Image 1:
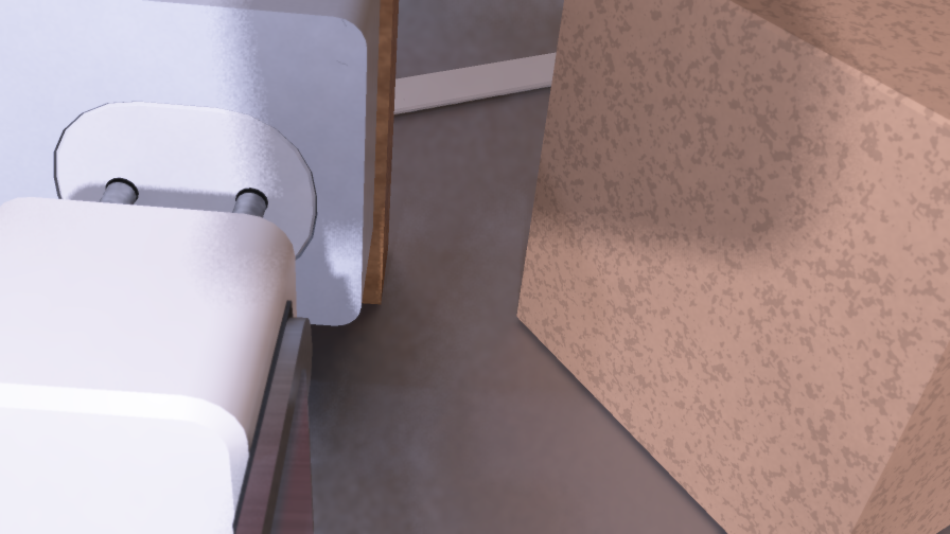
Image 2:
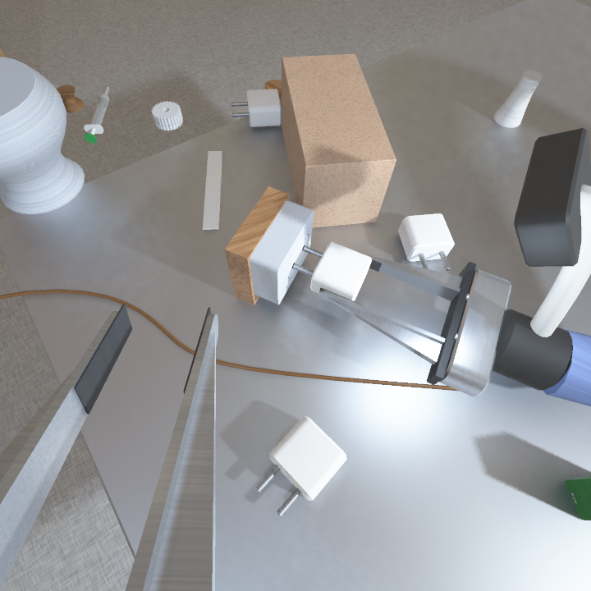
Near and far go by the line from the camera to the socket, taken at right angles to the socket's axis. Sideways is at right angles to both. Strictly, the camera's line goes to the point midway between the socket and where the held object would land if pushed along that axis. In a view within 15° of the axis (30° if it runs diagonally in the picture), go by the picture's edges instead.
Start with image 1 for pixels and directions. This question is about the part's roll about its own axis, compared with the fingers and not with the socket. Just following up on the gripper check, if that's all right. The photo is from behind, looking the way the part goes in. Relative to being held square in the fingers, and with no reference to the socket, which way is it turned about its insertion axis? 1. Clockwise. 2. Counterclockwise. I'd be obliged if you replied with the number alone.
1
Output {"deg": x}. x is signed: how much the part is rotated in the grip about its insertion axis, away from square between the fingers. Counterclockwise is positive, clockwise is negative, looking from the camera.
{"deg": -3}
